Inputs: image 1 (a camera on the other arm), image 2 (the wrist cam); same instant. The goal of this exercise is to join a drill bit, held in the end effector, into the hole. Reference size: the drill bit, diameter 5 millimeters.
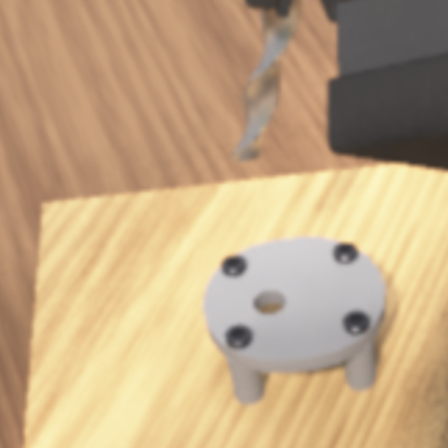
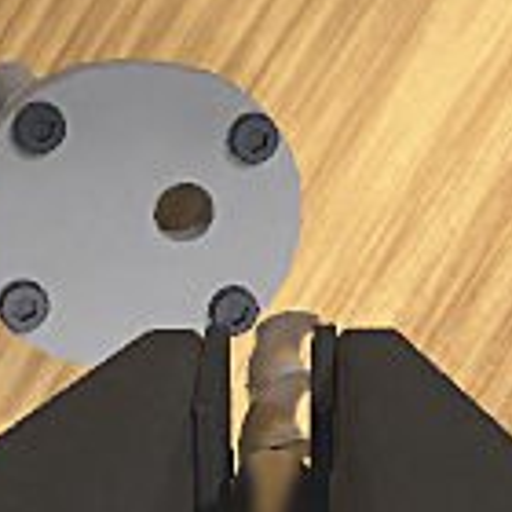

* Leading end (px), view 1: x=246, y=155
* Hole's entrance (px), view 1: x=269, y=302
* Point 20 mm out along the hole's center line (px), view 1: x=255, y=212
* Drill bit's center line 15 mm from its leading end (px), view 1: x=267, y=68
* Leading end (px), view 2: x=286, y=326
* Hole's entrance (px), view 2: x=184, y=212
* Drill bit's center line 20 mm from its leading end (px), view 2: x=279, y=423
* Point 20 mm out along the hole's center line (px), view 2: x=246, y=281
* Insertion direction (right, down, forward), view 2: [-0.31, -0.27, 0.91]
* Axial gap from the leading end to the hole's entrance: 31.1 mm
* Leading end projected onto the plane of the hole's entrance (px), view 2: x=184, y=212
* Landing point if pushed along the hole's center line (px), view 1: x=269, y=302
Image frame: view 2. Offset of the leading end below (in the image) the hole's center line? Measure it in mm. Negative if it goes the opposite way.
0.0
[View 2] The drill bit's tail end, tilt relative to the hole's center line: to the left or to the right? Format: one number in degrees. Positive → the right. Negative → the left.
-18
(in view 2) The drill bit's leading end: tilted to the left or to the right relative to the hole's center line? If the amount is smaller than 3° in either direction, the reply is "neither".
Right
